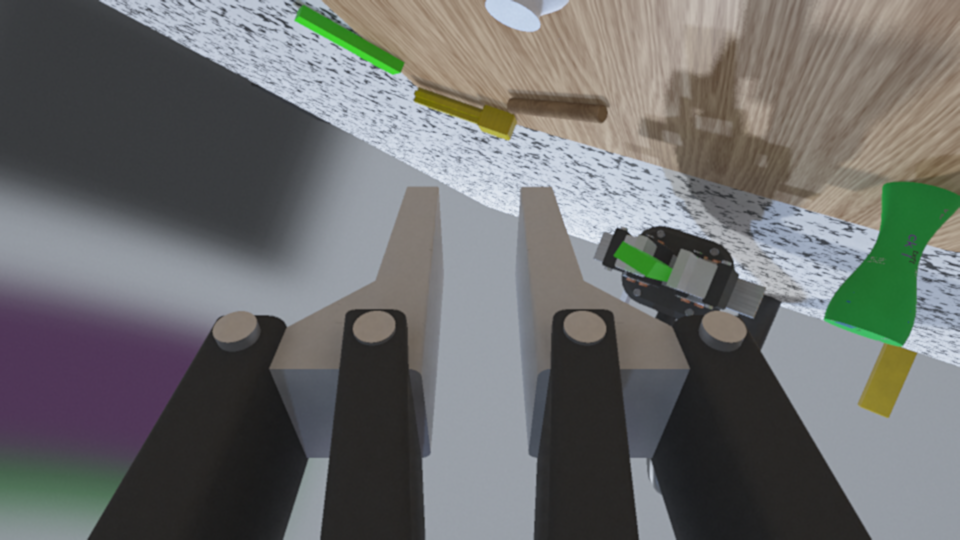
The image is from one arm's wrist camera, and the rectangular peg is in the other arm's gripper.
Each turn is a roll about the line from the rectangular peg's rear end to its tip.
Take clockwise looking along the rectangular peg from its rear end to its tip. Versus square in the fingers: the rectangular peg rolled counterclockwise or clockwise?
counterclockwise

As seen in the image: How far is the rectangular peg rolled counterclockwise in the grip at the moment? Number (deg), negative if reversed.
-12

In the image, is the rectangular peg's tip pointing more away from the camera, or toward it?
toward
